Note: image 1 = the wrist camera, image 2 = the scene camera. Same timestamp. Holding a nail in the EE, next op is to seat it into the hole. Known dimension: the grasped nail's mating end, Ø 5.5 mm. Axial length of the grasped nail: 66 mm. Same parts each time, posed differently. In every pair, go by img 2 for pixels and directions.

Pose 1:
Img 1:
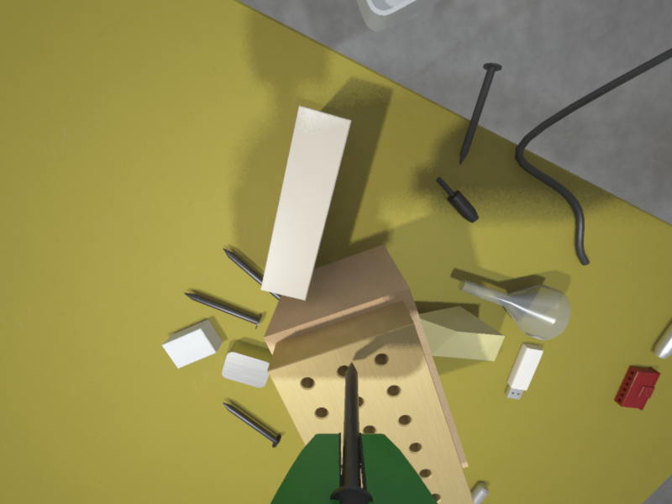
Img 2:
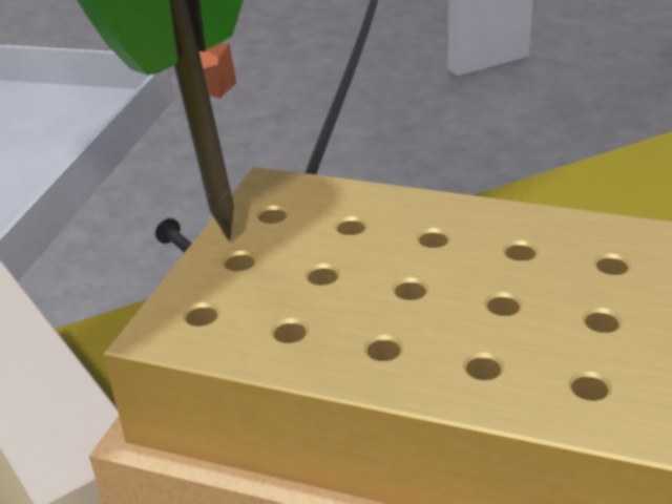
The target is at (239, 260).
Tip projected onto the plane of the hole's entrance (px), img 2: (229, 244)

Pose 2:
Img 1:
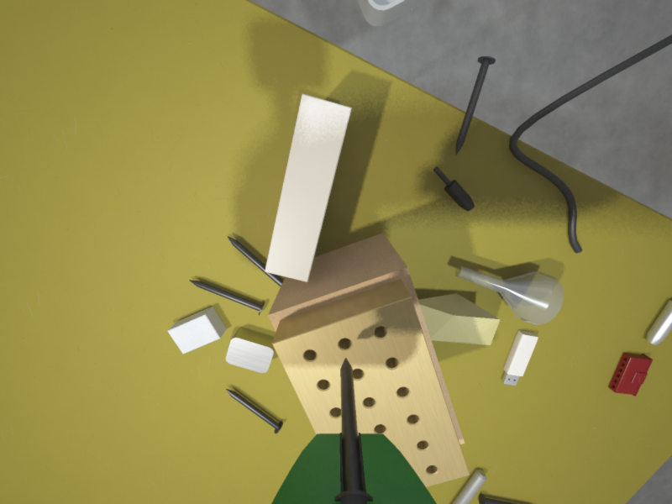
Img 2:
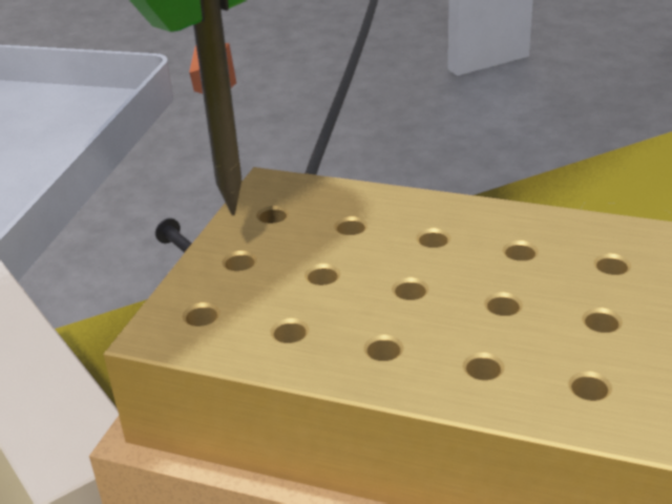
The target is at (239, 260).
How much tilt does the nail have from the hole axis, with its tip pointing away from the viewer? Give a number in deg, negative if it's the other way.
0
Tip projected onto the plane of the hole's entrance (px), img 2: (239, 260)

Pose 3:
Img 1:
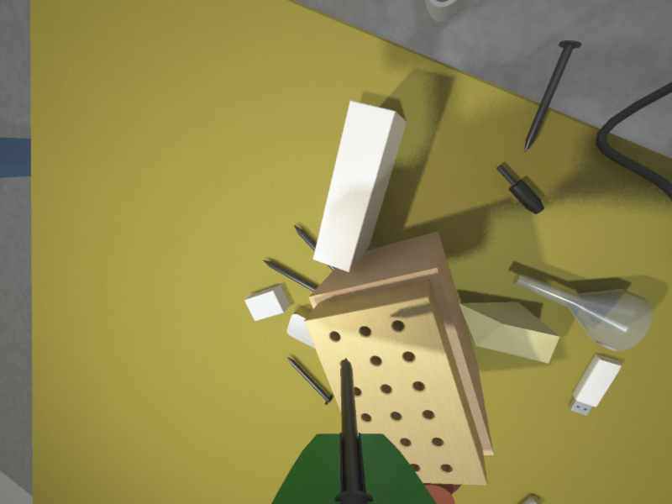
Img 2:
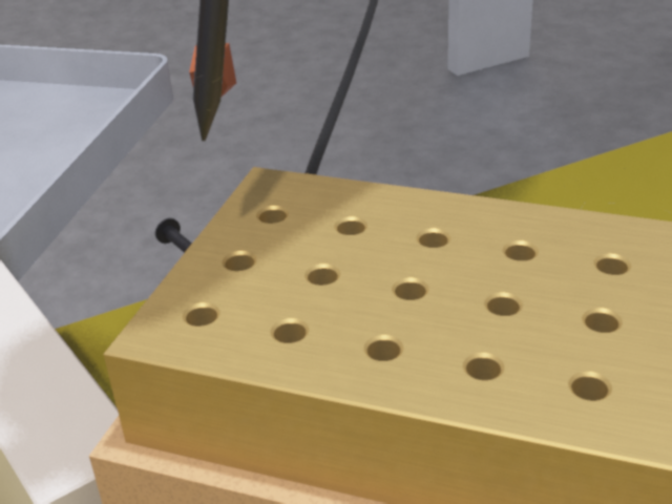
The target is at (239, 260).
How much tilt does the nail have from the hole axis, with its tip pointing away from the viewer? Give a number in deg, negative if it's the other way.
-13
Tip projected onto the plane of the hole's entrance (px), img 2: (221, 262)

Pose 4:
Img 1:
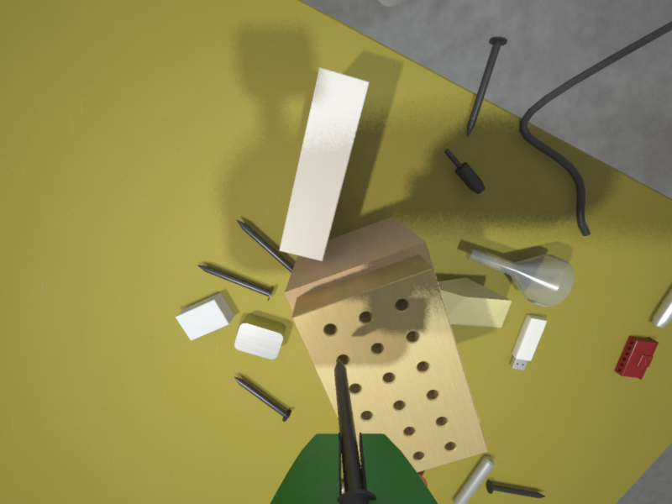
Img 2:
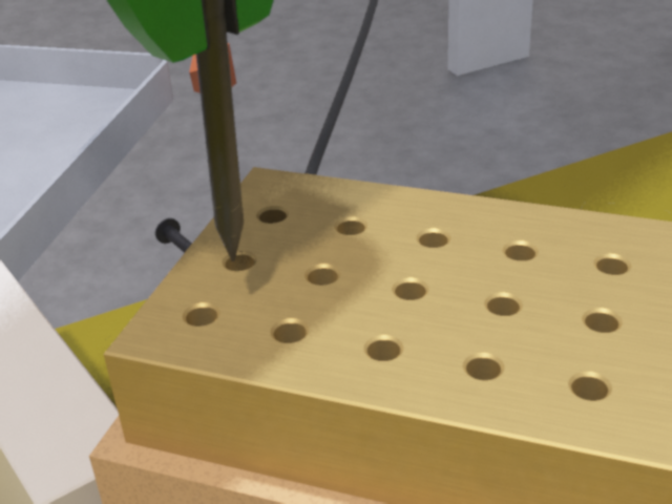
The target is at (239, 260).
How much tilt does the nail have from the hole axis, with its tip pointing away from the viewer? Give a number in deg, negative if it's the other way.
-2
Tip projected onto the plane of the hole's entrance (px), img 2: (241, 317)

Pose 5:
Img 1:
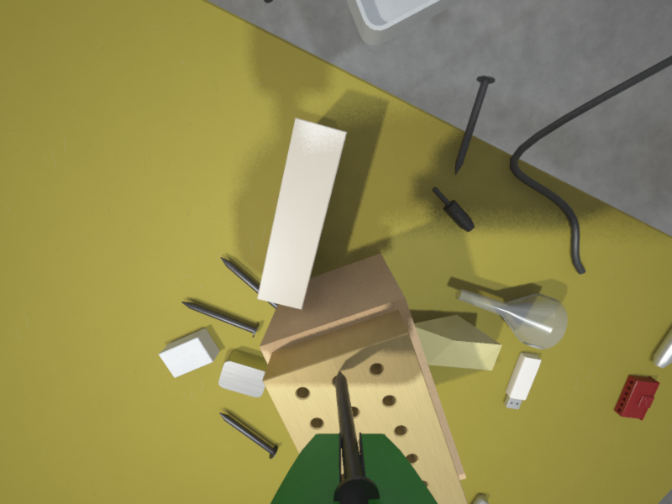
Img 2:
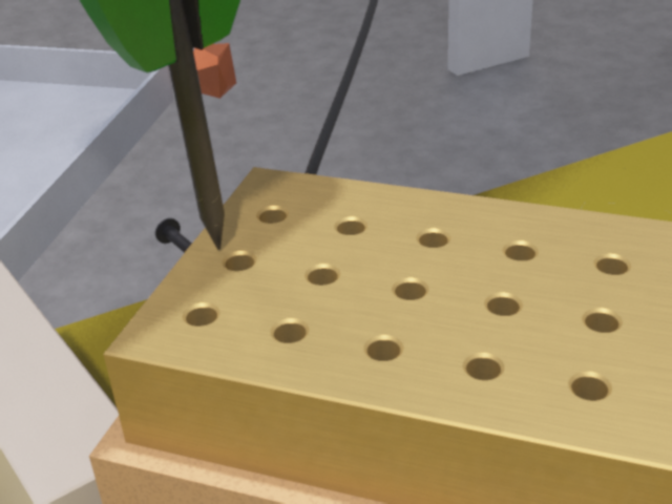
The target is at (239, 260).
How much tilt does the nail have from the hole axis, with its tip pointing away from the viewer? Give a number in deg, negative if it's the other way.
-8
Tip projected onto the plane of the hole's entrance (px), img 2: (219, 251)

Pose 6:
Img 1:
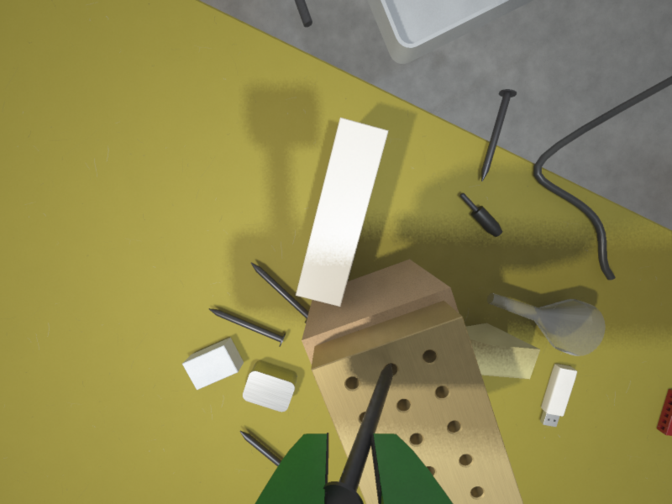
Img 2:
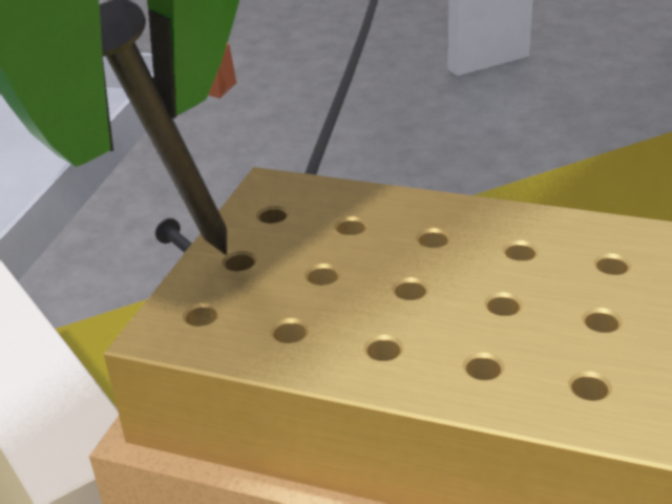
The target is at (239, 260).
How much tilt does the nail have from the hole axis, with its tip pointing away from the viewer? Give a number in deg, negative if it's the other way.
19
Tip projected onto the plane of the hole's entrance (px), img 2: (226, 256)
